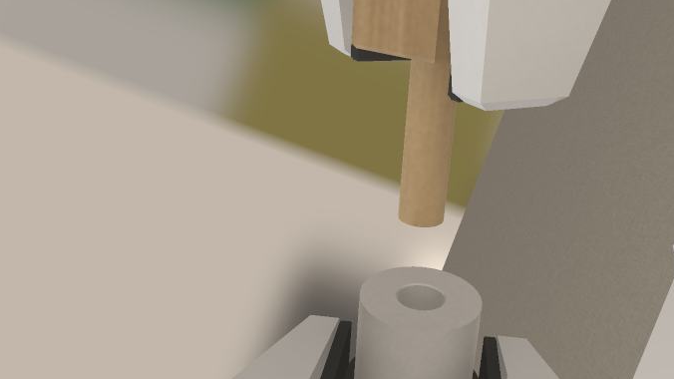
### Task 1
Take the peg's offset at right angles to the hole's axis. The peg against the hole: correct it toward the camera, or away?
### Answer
away

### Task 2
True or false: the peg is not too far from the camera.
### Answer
True

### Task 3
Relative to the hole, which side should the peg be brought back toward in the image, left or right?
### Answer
Right

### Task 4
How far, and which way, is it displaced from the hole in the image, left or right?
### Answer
1 mm left
